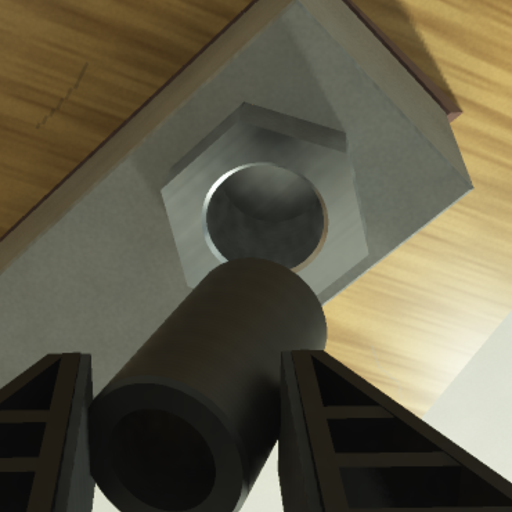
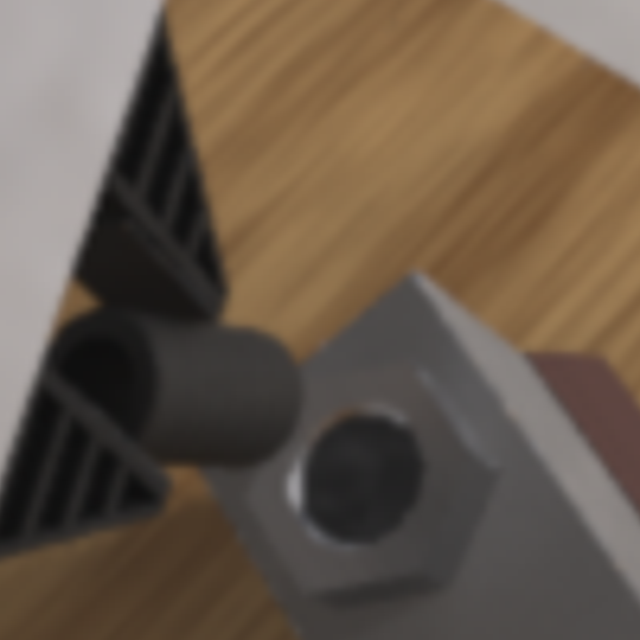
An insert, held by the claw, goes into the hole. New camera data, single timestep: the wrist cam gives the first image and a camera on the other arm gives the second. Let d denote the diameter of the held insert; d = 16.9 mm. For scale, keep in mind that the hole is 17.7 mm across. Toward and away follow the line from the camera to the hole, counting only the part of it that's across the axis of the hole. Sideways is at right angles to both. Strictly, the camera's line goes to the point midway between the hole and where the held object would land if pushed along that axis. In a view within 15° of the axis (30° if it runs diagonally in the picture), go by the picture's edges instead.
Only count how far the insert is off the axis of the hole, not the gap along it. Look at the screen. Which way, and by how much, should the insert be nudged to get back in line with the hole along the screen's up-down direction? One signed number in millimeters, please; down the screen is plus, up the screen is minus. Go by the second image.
+1.0 mm
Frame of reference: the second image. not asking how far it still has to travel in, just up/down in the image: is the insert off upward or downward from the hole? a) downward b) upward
b
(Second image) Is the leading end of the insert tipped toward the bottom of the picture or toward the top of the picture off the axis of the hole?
Up
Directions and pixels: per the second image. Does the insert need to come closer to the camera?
Yes.
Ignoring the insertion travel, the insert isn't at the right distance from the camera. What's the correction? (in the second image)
Bring it closer to the camera.
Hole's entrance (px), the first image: (264, 222)
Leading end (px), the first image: (257, 323)
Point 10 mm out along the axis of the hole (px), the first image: (259, 249)
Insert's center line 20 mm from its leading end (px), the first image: (199, 406)
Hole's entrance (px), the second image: (357, 476)
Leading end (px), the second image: (242, 397)
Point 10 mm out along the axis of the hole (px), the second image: (323, 456)
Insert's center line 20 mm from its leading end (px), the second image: (147, 388)
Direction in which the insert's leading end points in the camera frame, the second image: [0.40, 0.21, 0.89]
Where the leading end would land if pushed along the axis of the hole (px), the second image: (356, 466)
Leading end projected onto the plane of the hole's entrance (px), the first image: (272, 220)
